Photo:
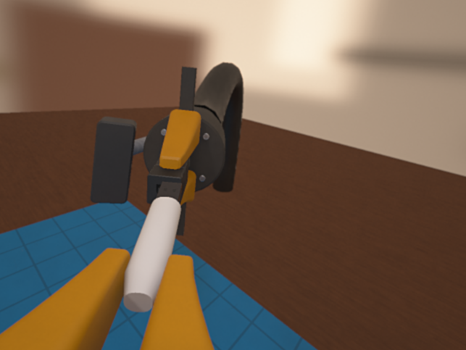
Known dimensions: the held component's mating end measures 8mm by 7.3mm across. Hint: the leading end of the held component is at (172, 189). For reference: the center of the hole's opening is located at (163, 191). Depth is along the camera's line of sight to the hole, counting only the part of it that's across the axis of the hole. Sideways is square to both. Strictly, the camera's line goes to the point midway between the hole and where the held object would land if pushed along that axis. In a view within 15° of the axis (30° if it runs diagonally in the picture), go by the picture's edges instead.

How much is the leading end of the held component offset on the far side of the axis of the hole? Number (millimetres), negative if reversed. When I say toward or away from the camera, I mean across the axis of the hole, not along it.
-18.6

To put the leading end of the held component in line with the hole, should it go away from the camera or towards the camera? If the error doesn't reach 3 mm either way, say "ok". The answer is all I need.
away

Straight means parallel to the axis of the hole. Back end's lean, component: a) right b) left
a

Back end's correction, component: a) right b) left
b

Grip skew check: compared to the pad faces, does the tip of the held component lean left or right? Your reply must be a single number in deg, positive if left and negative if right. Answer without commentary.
+2

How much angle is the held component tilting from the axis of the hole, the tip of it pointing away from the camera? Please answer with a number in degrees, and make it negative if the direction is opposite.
-5

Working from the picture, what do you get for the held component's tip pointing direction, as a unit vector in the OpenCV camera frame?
[0.01, -0.38, 0.92]

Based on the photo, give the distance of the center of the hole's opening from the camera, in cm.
14.1 cm

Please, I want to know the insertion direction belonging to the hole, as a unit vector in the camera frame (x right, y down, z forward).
[0.03, -0.28, 0.96]

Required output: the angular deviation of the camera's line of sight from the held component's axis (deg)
36

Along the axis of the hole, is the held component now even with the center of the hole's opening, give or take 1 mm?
no

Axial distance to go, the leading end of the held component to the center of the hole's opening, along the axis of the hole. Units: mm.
26.9 mm

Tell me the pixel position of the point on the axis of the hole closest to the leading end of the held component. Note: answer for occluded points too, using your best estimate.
(149, 221)

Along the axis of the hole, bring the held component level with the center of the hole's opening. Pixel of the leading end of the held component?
(182, 164)
